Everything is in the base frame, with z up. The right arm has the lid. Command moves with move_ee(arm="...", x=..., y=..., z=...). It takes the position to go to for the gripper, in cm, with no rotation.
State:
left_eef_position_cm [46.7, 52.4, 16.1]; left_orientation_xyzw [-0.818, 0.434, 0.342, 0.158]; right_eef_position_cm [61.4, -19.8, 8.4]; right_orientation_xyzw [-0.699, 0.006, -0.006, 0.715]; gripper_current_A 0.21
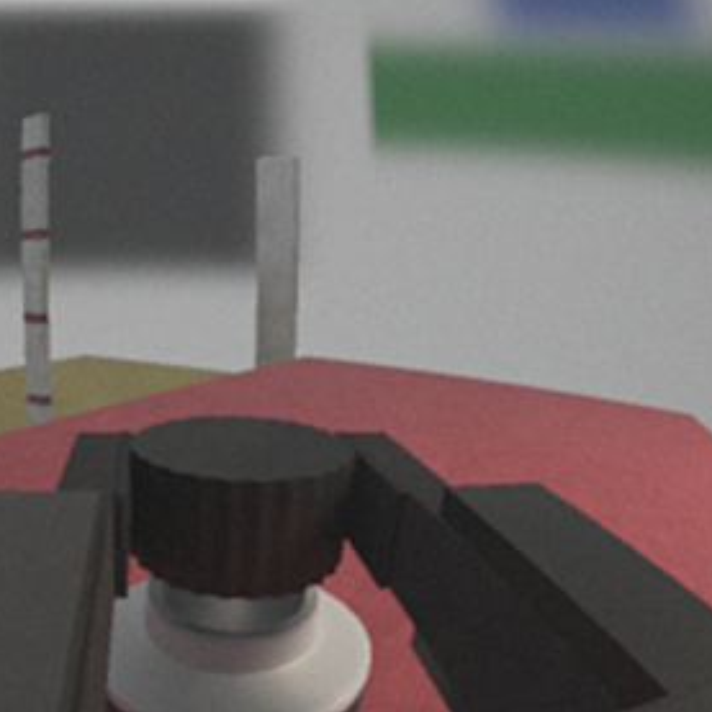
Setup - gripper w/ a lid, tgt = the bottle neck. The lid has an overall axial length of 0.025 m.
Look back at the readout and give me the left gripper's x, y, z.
[46.7, 52.4, 16.1]

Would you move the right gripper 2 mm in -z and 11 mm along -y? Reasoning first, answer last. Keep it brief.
Now at [61.4, -19.8, 8.4]
Move by [0.0, -1.1, -0.2]
x: 61.4 + 0.0 = 61.4
y: -19.8 - 1.1 = -20.9
z: 8.4 - 0.2 = 8.2
So: move_ee(arm="right", x=61.4, y=-20.9, z=8.2)

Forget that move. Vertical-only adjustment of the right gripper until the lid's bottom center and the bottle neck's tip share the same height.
move_ee(arm="right", x=61.4, y=-19.8, z=7.2)
